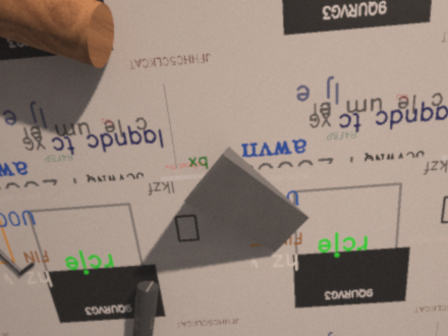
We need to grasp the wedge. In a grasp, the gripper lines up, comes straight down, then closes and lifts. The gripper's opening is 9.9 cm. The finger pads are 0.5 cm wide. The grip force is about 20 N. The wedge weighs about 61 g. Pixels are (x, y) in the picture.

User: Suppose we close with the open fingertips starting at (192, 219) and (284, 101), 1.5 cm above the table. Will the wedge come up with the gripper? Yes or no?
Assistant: Yes
